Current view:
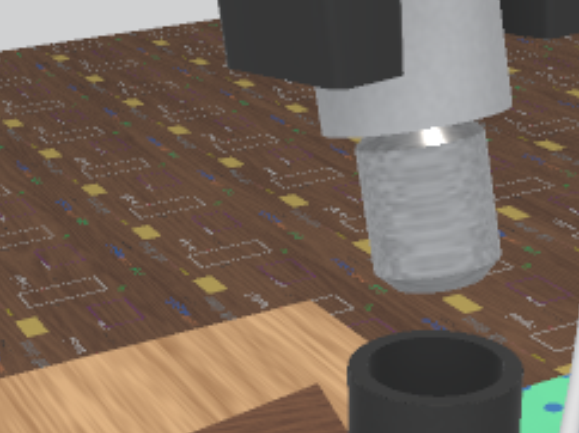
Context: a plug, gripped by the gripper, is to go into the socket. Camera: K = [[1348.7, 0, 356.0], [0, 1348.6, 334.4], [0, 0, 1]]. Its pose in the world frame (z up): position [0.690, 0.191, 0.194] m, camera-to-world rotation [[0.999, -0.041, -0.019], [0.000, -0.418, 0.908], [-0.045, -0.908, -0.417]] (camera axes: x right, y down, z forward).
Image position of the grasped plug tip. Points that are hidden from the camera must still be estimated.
(440, 281)
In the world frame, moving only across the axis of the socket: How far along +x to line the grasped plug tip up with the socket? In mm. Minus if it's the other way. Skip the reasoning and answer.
-0.5
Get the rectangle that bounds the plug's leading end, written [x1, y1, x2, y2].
[396, 269, 484, 293]
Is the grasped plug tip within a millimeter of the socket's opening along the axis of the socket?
No
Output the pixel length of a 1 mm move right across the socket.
11.9
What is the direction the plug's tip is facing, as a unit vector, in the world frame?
[0.11, -0.16, -0.98]
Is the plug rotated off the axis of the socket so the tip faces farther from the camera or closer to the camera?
Closer
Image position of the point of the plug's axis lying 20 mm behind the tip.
(406, 46)
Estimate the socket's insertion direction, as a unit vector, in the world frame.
[-0.04, 0.00, -1.00]
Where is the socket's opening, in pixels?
(435, 365)
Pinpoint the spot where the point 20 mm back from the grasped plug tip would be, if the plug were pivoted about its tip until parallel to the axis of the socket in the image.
(446, 48)
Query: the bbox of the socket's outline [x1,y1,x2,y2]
[367, 337, 504, 396]
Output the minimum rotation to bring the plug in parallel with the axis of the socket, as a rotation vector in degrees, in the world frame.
[9, 9, 0]
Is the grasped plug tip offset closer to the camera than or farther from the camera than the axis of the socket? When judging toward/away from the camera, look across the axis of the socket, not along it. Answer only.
Farther
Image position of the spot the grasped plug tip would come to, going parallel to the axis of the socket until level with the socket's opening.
(438, 343)
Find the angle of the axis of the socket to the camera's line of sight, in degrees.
64.3°
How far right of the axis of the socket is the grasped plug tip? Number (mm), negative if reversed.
0.2
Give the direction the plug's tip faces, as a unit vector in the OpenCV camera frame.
[0.15, 0.95, 0.26]
